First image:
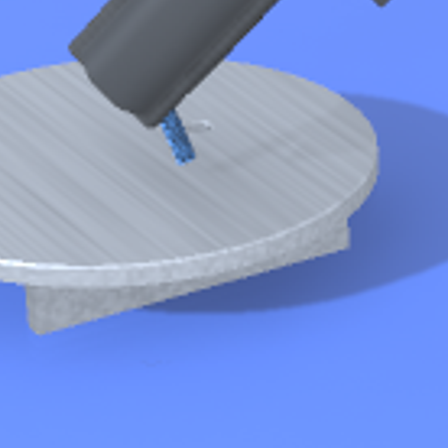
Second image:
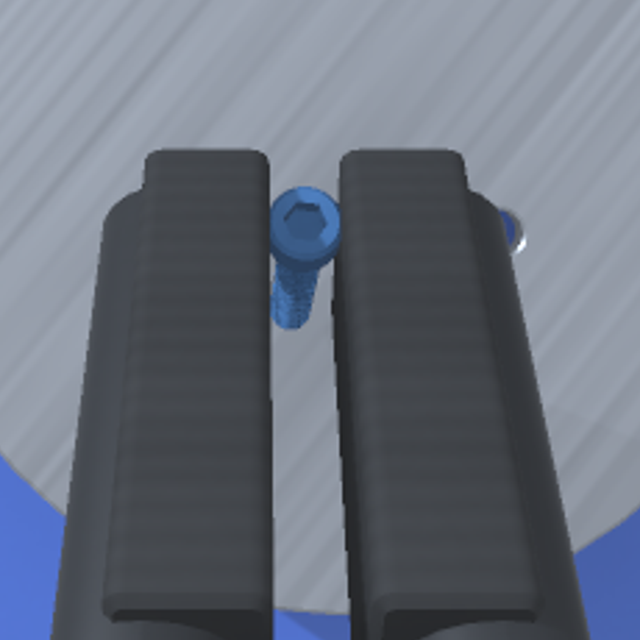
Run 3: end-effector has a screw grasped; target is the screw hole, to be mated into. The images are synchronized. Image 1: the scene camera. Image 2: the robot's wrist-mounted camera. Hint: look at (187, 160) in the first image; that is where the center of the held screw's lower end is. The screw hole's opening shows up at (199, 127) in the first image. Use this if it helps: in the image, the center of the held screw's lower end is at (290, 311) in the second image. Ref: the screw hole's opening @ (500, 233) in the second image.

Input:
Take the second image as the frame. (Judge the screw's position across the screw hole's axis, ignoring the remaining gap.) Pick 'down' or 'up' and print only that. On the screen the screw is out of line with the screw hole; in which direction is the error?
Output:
down

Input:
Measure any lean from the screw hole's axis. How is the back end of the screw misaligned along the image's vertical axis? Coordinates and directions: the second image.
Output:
Tilted up

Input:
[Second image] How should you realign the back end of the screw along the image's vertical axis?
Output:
Tilt it down
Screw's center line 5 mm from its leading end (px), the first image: (172, 126)
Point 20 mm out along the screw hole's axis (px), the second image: (566, 252)
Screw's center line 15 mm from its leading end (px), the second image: (300, 249)
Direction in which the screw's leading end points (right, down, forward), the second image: [-0.02, 0.42, 0.91]
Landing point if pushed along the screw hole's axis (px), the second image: (288, 307)
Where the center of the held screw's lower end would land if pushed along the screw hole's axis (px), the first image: (188, 178)

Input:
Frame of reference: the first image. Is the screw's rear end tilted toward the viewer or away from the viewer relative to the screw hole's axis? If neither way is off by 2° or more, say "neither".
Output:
Away

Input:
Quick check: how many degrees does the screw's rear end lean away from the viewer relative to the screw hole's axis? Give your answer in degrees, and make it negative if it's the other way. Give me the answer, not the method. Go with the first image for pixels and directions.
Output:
+10.4
